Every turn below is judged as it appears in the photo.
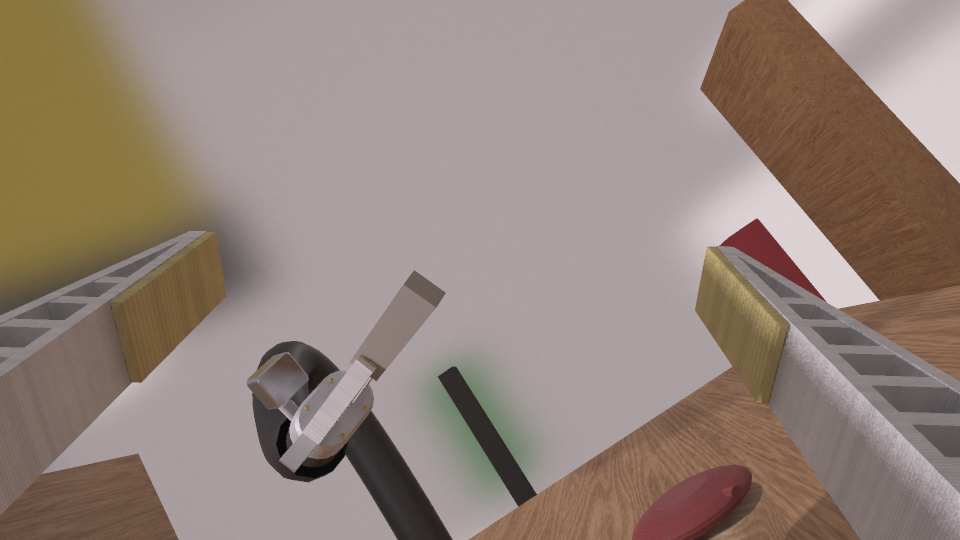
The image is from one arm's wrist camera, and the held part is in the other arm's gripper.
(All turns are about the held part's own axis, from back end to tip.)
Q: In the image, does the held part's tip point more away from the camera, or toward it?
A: Toward
